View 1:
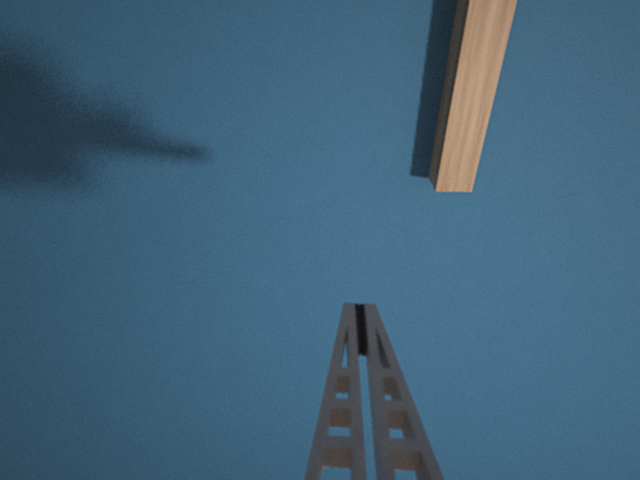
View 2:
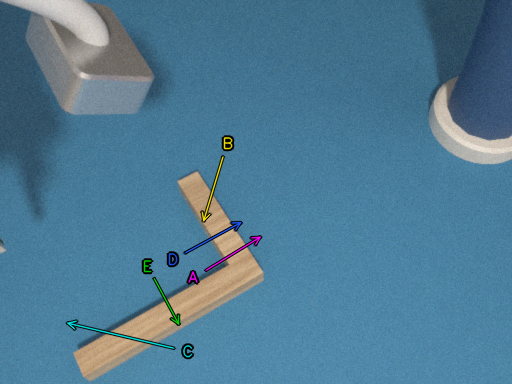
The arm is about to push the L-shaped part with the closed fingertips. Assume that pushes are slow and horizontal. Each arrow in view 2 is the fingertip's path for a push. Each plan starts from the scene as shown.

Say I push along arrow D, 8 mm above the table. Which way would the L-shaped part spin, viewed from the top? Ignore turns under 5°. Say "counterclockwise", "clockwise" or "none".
clockwise

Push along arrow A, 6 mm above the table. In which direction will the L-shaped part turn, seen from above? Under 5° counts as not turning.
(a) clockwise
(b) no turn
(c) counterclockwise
b
